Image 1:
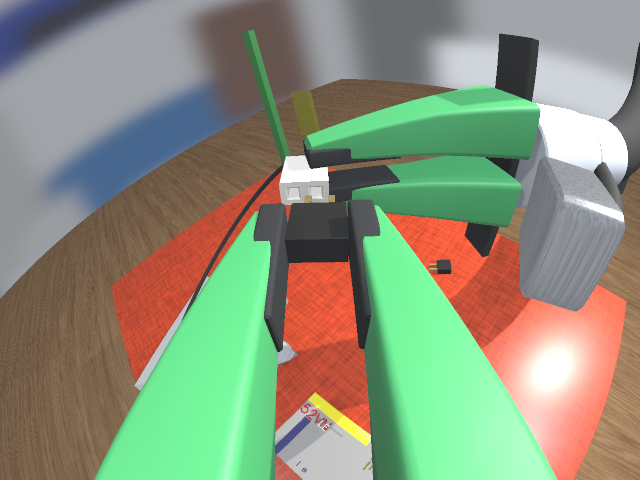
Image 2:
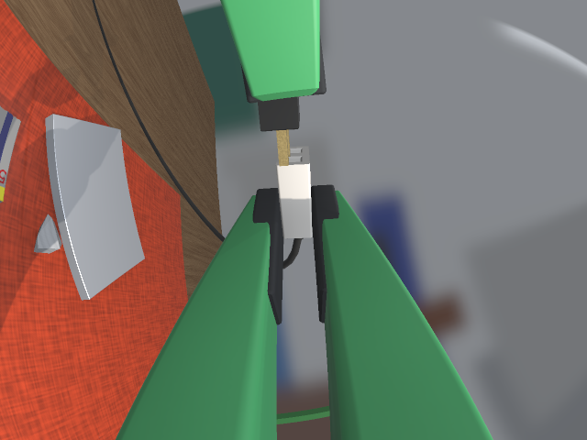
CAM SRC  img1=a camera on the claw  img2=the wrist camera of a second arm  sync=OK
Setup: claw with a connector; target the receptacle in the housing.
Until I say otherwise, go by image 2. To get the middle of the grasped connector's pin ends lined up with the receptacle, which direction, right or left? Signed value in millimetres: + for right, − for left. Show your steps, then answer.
Leading end at (285, 159), receptacle at (293, 154)
Gap along the axis ≈ 0.3 mm
Pushed straight in, it lands at (285, 161)
Its miss has a component of 8.9 px left
Scale that way ≈ 3.53 px/mm
Offset = 8.9 / 3.53 = 2.5 mm
Answer: +2.5
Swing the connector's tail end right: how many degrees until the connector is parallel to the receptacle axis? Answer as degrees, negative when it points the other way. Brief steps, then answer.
Leading end at (285, 159)
10 mm back along its center line: (282, 124)
If it were straight, that would be at (282, 124)
The difference has a component of 0.1 px right
At about 3.83 px/mm, that's 0.1 / 3.83 = 0.0 mm
Its tail end leans asin(0.0 / 10) = 0° that way
Answer: 0
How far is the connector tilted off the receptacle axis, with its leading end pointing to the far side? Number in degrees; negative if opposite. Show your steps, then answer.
If it were straight, the connector would be seen about 71° from end-on
It's seen about 73° from end-on
Its tail end leans 73 - 71 = 2° to the far side, so its leading end points to the near side
Answer: -2
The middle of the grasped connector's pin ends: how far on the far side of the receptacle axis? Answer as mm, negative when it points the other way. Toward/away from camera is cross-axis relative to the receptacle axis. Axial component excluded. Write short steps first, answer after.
Image 2: leading end at (285, 159), receptacle at (293, 154)
Image 1: leading end at (320, 198), receptacle at (304, 193)
Let g be the gap along the axis, d the offset away from image 2's camera, and s the offset to the right in image 2
s ≈ -2.5 mm
In image 2 it looks -1.3 mm out along the axis: 0.95 g + 0.31 d + 0.01 s = -1.3
In image 1 it looks 5.6 mm across the axis (right is positive): -0.98 d - 0.2 s = 5.6
Solving: g = 0.4 mm, d = -5.2 mm
Answer: -5.2
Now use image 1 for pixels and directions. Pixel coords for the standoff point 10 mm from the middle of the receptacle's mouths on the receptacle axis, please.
(303, 208)
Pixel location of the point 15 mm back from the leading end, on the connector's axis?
(318, 223)
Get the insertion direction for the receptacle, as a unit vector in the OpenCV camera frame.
[-0.01, -0.63, 0.78]
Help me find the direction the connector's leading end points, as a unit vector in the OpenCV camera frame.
[0.02, -0.63, 0.77]
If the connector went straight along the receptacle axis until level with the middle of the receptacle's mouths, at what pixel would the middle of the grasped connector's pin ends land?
(320, 197)
